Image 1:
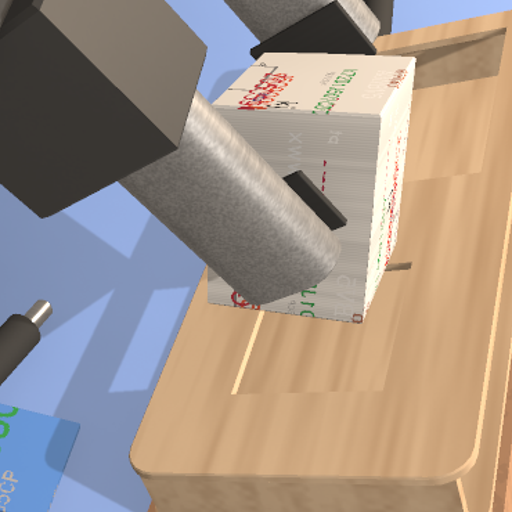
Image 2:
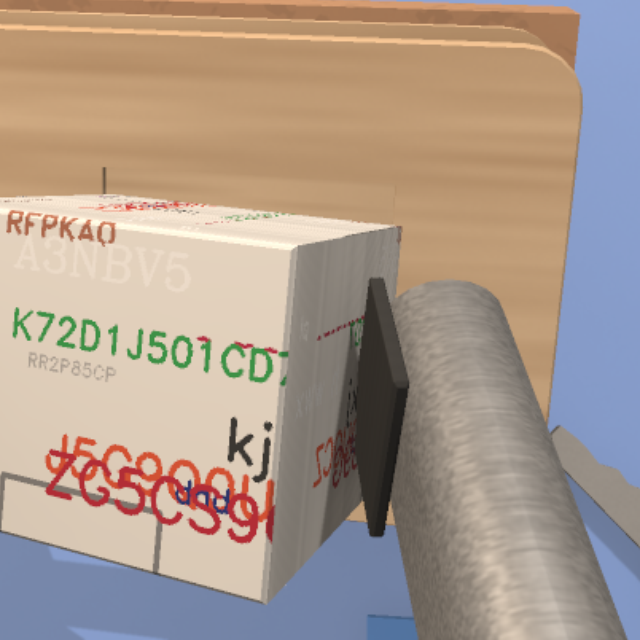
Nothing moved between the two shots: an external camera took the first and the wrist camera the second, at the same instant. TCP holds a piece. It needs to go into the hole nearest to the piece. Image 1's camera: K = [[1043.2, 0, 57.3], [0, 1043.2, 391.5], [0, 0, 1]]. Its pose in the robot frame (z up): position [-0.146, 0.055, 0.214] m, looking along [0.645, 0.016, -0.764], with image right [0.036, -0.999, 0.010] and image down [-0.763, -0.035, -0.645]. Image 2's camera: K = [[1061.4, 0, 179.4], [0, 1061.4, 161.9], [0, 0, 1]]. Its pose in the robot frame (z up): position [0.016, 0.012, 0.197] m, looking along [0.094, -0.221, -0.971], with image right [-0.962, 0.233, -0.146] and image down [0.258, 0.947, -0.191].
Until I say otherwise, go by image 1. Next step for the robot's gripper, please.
Tilt the piece's tail end 18 degrees to the left and 9 degrees toward the viewer, pivoting on its leading end. Move the piece 1.7 mm away from the viewer. Then slide it straight in.
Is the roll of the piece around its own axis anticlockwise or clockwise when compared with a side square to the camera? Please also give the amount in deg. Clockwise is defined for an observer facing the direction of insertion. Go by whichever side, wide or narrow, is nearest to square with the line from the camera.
12 degrees clockwise
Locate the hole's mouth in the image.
(323, 327)
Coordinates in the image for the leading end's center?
(305, 273)
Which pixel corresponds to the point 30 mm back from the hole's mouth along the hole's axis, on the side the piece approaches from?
(290, 226)
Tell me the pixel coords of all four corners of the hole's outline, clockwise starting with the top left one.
(273, 274), (412, 262), (382, 390), (230, 394)
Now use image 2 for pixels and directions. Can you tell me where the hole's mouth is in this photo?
(242, 286)
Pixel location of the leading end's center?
(240, 329)
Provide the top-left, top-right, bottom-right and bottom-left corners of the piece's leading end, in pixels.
(117, 197), (399, 229), (376, 477), (99, 418)
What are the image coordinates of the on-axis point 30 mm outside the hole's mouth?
(215, 371)
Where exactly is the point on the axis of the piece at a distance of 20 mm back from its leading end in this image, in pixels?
(179, 351)
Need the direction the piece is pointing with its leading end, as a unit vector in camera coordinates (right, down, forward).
[0.41, 0.01, 0.91]
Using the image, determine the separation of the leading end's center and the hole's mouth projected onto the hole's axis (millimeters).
17.9
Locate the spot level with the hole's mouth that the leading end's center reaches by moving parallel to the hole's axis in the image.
(253, 283)
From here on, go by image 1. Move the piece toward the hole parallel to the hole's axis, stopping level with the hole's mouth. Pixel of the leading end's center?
(324, 331)
